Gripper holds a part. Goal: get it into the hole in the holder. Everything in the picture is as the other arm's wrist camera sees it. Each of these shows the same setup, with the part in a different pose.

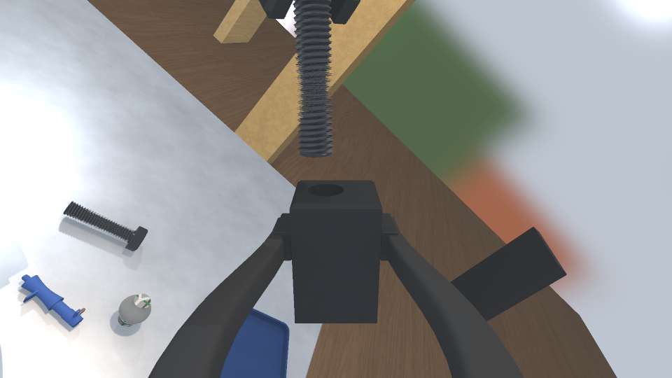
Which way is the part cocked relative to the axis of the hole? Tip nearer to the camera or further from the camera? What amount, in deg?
5 degrees nearer

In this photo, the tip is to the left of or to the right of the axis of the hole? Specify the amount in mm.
4.3 mm left

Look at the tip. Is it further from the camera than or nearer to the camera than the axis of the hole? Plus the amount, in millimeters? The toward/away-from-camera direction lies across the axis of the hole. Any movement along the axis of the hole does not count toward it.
5.4 mm further

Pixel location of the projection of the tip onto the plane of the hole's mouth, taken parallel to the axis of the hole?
(316, 186)

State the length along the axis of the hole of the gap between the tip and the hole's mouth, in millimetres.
15.1

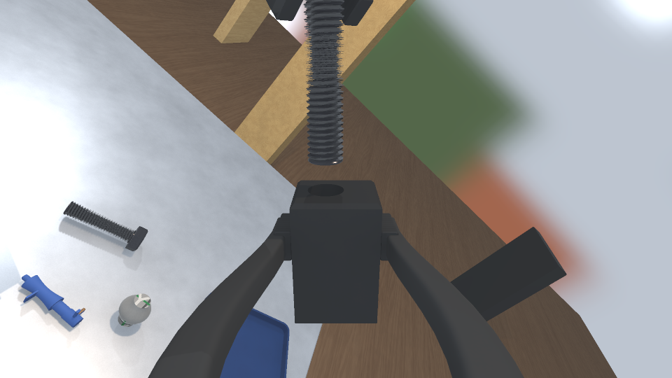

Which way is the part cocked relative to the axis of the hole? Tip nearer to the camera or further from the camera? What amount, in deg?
0 degrees

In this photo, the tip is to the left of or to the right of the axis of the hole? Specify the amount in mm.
0.0 mm

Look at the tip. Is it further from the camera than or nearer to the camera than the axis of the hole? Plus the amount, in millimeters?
0.0 mm

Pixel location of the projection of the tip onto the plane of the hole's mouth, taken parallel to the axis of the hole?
(325, 189)

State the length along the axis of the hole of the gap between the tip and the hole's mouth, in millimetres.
13.5

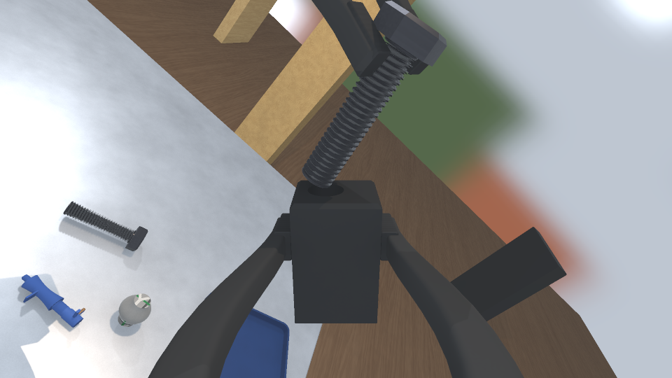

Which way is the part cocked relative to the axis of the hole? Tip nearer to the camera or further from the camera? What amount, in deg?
12 degrees further

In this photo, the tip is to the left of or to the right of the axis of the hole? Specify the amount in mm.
4.4 mm left

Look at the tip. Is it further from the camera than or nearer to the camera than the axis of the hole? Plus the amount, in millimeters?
5.7 mm further

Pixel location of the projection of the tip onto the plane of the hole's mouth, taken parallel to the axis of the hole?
(316, 185)

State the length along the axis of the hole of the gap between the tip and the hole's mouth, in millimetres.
4.1

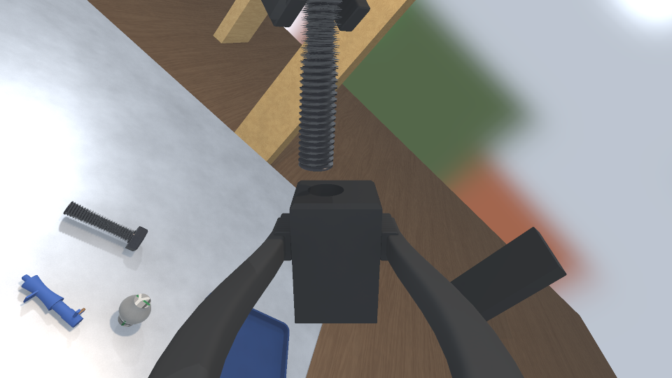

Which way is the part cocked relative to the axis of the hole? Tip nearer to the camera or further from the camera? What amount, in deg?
4 degrees further

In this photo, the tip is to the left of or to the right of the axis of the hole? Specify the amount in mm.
4.4 mm left

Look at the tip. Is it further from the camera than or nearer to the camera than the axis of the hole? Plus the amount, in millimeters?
1.2 mm further

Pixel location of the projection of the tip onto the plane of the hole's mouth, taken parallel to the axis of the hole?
(316, 189)

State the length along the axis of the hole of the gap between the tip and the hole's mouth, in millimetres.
11.1
